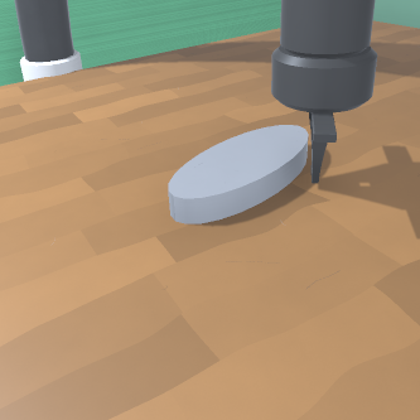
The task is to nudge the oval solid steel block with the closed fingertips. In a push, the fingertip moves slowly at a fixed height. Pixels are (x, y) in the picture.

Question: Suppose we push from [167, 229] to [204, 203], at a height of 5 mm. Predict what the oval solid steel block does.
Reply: It slides along with almost no turn.
